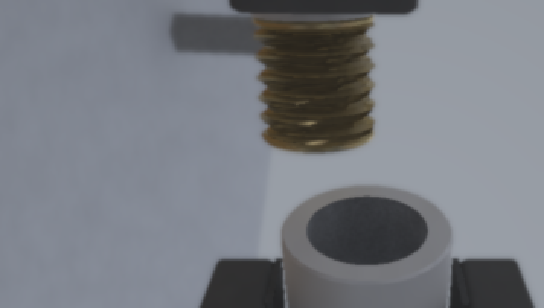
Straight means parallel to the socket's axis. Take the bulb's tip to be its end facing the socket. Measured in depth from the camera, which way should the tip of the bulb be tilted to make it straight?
Away from the camera
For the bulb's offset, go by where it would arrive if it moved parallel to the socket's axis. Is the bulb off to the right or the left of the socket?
It's off to the left.
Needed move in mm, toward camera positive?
10.5 mm
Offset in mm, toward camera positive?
-10.5 mm
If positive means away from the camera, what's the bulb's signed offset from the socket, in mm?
+10.5 mm
